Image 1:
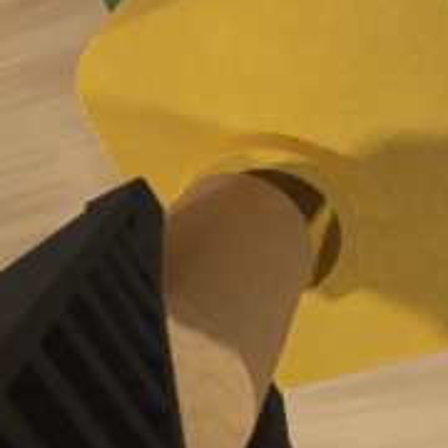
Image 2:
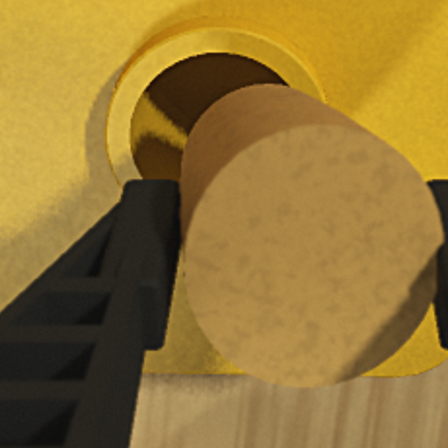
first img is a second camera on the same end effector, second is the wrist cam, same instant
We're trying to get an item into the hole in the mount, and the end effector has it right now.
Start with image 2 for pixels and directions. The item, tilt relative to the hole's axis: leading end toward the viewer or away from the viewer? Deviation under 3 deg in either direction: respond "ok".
away
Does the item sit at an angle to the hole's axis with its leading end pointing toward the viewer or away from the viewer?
away
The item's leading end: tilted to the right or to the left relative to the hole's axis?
left
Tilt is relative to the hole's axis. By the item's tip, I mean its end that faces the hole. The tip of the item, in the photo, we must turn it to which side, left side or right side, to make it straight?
right
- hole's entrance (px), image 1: (264, 236)
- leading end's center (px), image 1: (241, 239)
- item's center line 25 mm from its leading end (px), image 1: (179, 335)
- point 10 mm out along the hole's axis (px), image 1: (259, 271)
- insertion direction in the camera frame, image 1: [0.15, -0.36, 0.92]
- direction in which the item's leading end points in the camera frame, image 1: [0.37, -0.31, 0.88]
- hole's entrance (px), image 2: (218, 136)
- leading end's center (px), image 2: (265, 167)
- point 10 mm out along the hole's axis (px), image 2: (216, 167)
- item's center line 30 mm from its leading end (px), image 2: (308, 241)
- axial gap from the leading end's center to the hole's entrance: 0.0102 m
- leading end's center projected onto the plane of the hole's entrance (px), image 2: (264, 136)
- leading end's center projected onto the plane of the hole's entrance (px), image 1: (247, 204)
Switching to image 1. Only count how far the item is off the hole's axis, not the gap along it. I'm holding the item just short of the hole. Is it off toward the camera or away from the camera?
It's off toward the camera.
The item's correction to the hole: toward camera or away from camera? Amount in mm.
Away from camera, 5.4 mm.
